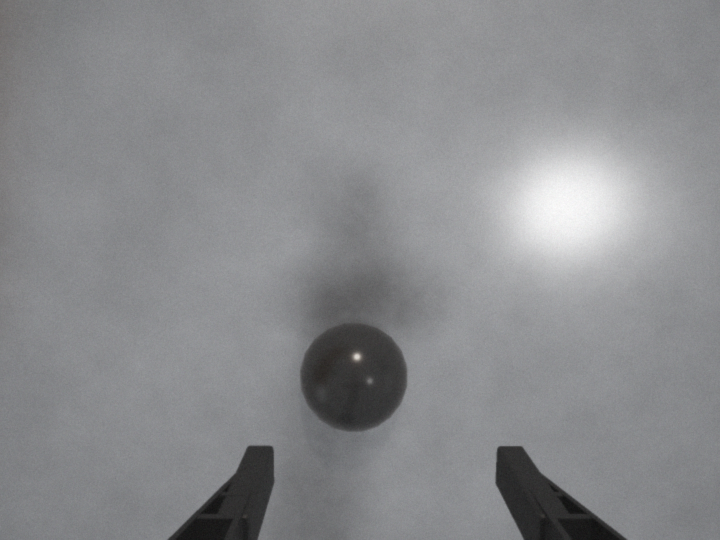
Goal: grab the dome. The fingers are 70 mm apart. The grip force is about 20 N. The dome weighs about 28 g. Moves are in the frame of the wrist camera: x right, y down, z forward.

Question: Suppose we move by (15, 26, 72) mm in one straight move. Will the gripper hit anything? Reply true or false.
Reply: false
